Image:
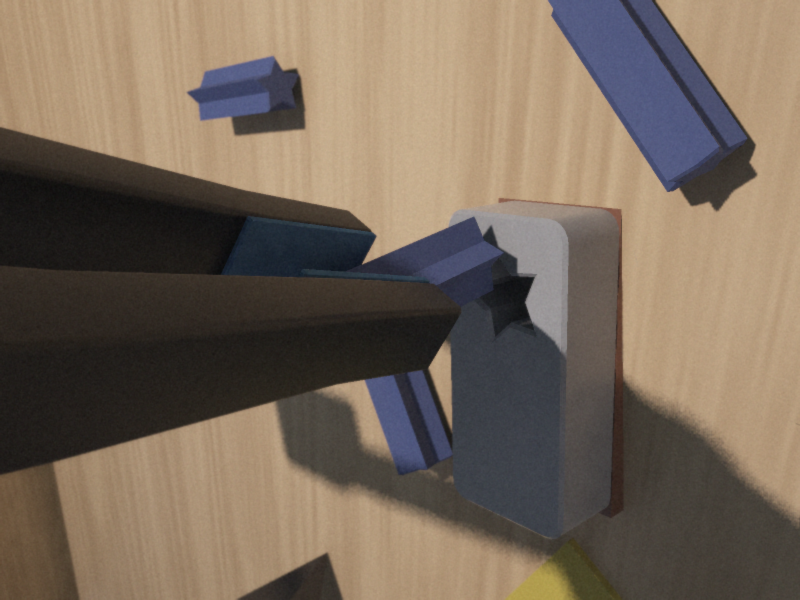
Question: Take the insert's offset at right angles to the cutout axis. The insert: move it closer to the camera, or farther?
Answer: Closer
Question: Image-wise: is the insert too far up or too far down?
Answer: Too far up
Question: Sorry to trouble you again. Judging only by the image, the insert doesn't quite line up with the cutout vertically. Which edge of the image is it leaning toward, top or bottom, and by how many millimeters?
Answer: Top, 12.0 mm
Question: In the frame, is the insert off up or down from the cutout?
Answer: up
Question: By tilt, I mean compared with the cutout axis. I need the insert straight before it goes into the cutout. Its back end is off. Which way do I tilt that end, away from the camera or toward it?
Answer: Toward the camera.
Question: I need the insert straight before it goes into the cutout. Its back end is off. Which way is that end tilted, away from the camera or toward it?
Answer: Away from the camera.
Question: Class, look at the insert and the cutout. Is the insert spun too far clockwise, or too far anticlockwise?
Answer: clockwise
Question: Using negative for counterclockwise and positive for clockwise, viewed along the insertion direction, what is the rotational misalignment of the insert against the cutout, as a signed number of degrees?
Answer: +27°
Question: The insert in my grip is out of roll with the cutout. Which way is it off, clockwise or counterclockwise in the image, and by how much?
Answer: Clockwise, by 27°.
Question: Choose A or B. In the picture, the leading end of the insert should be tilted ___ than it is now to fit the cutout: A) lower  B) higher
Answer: A
